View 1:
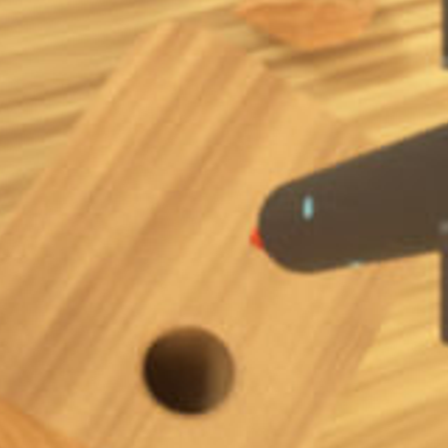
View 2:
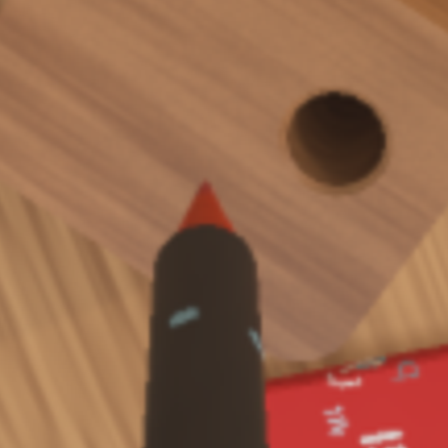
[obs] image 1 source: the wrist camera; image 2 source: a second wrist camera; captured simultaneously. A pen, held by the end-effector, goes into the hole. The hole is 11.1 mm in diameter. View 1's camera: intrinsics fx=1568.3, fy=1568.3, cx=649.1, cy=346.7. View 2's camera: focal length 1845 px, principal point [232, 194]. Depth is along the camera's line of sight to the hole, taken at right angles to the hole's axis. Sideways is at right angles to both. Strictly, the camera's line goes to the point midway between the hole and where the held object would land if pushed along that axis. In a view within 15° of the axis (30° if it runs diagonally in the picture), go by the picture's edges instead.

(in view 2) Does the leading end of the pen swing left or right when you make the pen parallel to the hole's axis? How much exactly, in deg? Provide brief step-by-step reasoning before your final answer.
Leading end at [205, 185]
30 mm back along its center line: [205, 316]
If it were straight, that would be at [138, 305]
The difference has a component of 65.2 px right
At about 11.62 px/mm, that's 65.2 / 11.62 = 5.6 mm
Its back end leans asin(5.6 / 30) = 11° that way, so its leading end points left
Answer: 11° right
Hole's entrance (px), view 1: [191, 369]
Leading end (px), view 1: [252, 240]
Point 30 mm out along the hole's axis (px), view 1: [259, 316]
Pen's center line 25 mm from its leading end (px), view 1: [316, 223]
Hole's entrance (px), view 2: [335, 142]
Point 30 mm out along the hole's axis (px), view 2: [295, 242]
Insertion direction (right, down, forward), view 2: [0.18, -0.35, 0.92]
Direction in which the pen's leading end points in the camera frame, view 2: [-0.01, -0.38, 0.92]
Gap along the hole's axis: 21.4 mm
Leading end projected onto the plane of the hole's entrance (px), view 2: [242, 119]
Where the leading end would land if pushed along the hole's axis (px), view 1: [205, 285]
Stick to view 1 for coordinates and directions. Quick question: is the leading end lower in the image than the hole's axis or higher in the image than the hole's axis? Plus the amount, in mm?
10.6 mm higher
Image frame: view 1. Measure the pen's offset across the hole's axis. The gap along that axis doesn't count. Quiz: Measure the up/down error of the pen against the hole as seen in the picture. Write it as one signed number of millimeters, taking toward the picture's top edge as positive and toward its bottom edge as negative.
+10.6 mm
